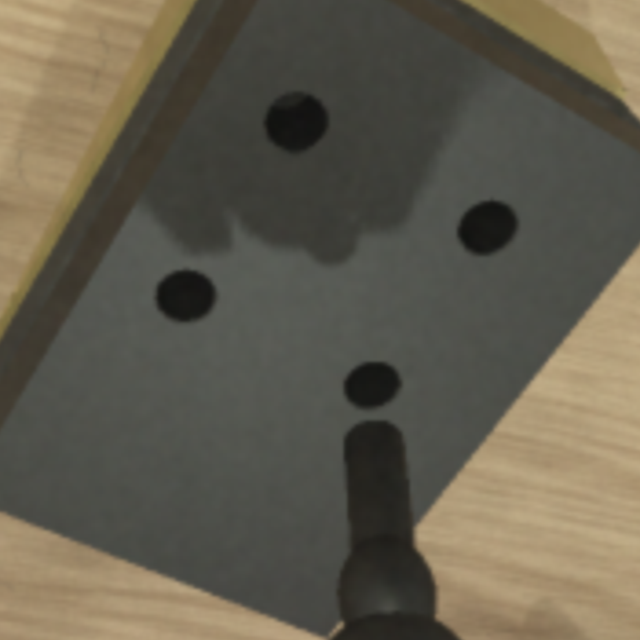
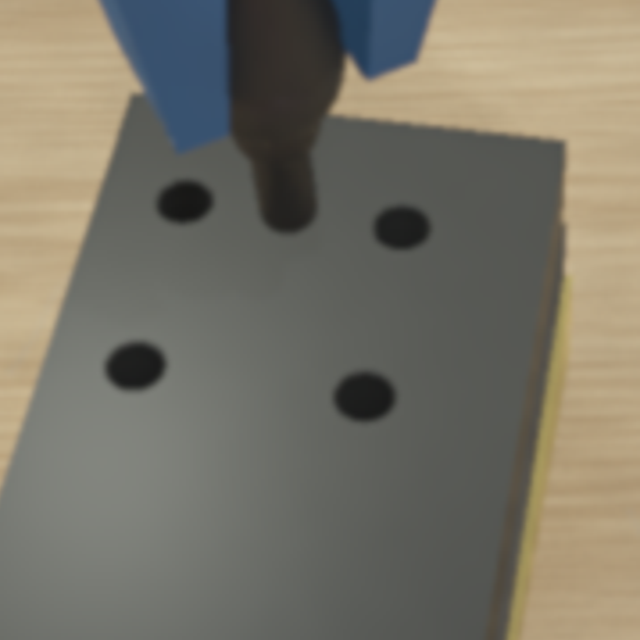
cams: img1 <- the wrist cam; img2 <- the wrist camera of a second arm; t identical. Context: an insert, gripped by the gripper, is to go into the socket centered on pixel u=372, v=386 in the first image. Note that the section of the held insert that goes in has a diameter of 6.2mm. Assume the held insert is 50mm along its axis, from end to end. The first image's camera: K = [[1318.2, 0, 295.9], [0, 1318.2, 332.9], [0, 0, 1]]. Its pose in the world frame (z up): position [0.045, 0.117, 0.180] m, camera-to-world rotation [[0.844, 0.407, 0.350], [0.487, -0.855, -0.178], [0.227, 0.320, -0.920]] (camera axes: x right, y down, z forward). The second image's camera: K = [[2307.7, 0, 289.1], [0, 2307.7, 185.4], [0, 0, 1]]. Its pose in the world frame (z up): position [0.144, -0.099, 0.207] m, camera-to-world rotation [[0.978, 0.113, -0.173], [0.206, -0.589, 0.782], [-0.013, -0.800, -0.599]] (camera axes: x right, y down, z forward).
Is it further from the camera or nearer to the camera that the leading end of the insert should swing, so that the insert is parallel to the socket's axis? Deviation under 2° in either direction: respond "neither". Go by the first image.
further
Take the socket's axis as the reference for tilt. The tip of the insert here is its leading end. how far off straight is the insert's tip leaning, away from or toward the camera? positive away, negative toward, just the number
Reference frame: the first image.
-10°
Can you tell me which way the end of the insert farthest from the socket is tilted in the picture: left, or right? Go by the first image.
Left
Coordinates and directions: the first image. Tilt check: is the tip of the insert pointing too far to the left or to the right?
right
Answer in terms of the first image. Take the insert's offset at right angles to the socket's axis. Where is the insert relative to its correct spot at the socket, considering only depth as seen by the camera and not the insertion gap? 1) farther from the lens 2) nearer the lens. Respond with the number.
2
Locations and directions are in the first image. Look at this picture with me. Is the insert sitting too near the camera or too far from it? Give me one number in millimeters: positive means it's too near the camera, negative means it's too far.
+9.9 mm
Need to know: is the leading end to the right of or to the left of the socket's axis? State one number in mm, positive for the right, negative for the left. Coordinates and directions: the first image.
-1.5
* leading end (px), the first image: [373, 439]
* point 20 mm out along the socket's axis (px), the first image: [401, 485]
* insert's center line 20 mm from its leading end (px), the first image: [387, 600]
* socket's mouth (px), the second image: [364, 395]
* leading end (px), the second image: [288, 208]
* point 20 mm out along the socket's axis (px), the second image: [358, 284]
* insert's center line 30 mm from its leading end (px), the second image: [266, 63]
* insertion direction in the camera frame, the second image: [0.06, 0.65, 0.76]
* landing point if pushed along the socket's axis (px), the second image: [301, 345]
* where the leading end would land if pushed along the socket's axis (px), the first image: [341, 323]
